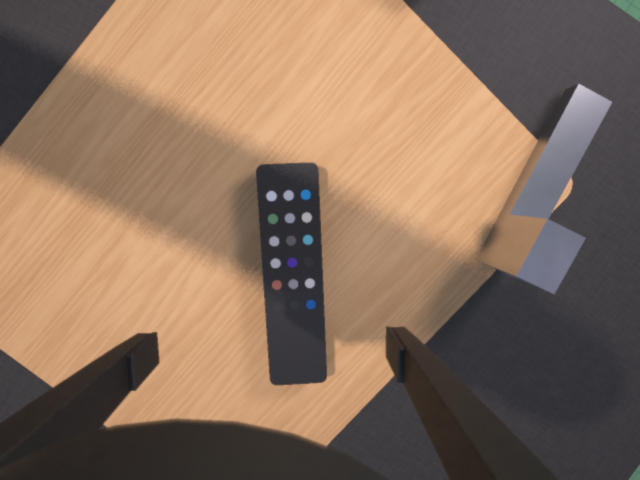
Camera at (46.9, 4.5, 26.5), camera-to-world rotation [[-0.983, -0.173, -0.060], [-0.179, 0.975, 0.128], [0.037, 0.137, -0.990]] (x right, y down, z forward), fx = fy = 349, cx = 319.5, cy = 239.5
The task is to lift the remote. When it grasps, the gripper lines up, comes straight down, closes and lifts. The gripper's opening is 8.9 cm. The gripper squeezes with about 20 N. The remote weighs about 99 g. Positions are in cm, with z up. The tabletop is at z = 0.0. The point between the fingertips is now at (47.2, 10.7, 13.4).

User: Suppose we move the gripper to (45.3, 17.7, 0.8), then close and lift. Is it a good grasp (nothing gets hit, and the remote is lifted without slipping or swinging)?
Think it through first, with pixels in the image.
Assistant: Open fingertips: (241, 363) and (355, 360)
Their height above the table: 0.8 cm
Way in: clear.
The fingers overlap it by 1.0 cm from their tips.
Width at the pads: 4.3 cm
Once gripped, the pads press on it head-on.
Weight: about 99 g
Center of mass: (293, 275), 6.9 cm horizontally from the middle of where it's gripped
The pads can hold that.
Answer: Yes

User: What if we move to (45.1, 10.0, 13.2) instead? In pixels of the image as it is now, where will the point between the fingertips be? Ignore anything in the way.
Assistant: (328, 335)

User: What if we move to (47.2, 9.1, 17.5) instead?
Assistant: (268, 355)
